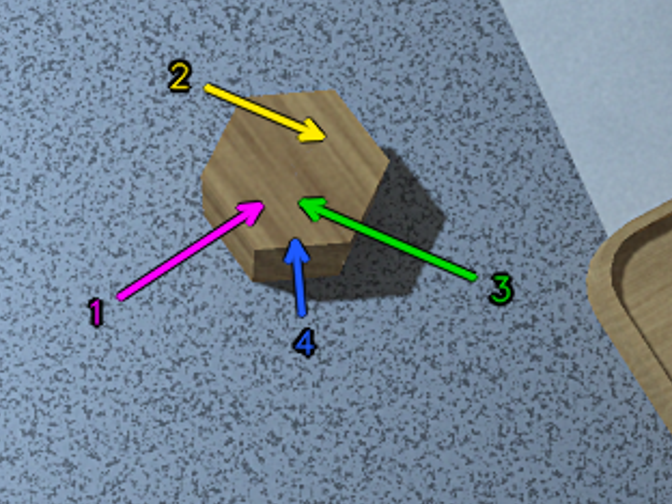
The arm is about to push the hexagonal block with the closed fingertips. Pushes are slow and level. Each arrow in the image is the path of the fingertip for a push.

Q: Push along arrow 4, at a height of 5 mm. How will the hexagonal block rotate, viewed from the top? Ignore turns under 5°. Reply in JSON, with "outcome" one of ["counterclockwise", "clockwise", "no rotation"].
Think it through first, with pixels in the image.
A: The push goes from (302, 313) to (295, 242).
In the image, it goes mostly up.
The center of mass is at (291, 189). Projected to the push's height, it's at (289, 202).
The push's line passes through the center of mass.
Pushing up, through the center of mass, slides it with almost no turn.
Answer: {"outcome": "no rotation"}
